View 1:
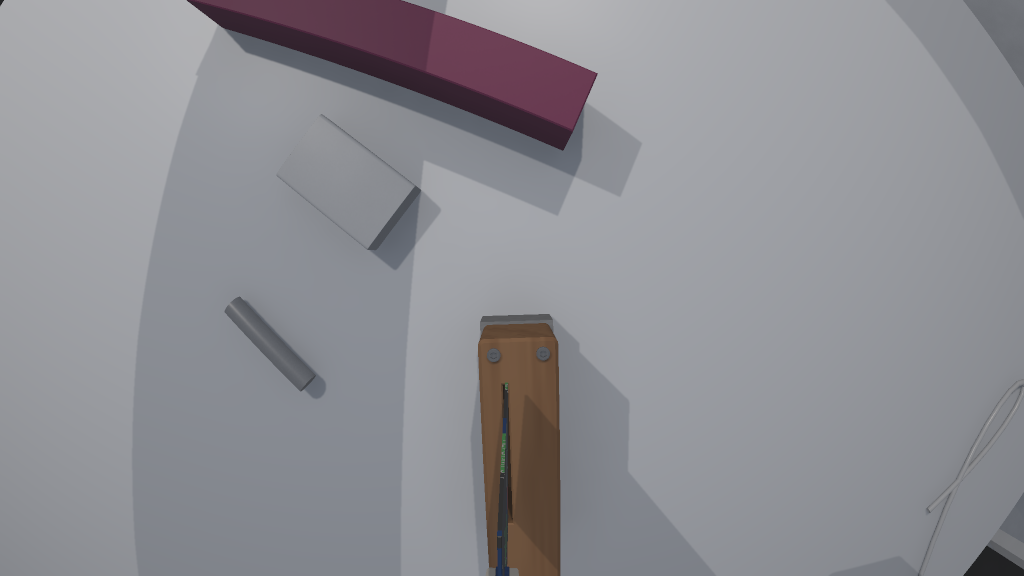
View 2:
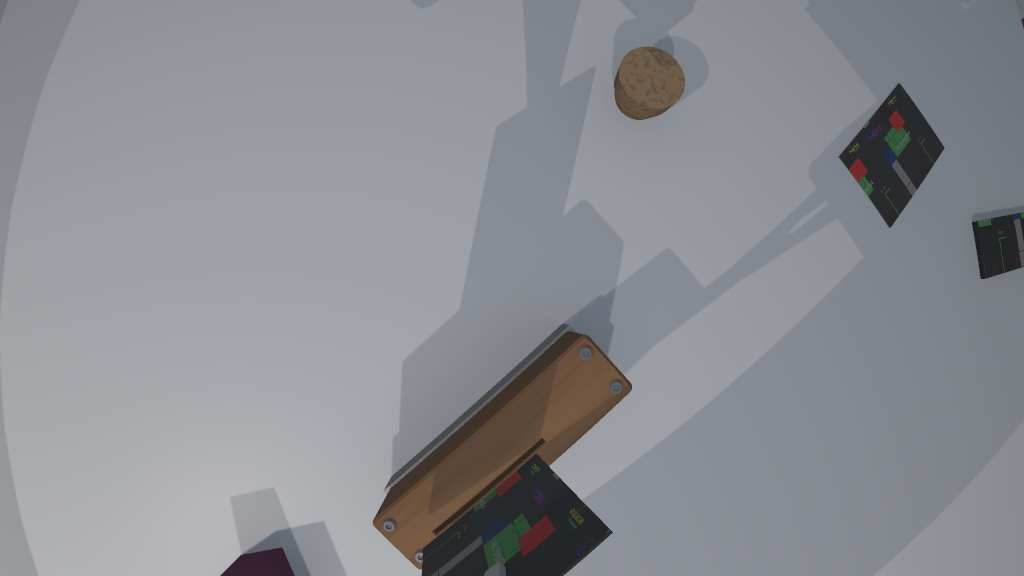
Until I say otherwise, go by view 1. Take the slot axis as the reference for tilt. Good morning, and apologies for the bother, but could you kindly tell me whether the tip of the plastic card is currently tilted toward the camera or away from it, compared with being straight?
Toward
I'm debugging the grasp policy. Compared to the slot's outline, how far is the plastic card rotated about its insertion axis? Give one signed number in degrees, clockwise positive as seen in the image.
2°
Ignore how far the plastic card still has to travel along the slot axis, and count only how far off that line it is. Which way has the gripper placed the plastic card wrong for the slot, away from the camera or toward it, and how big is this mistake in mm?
Toward the camera, 4 mm.
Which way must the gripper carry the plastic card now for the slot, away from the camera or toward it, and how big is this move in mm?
Away from the camera, 4 mm.
